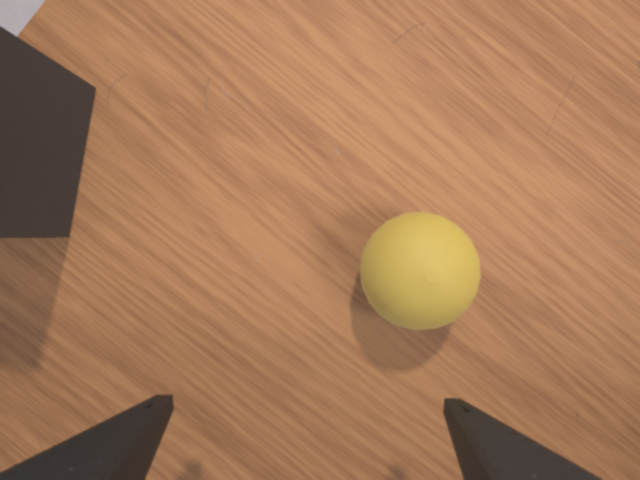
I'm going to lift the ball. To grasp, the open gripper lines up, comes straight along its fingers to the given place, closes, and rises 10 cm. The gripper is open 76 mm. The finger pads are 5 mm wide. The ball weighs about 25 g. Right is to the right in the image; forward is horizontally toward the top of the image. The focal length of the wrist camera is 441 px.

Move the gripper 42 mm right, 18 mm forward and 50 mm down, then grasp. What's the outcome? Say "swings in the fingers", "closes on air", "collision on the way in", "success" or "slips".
slips
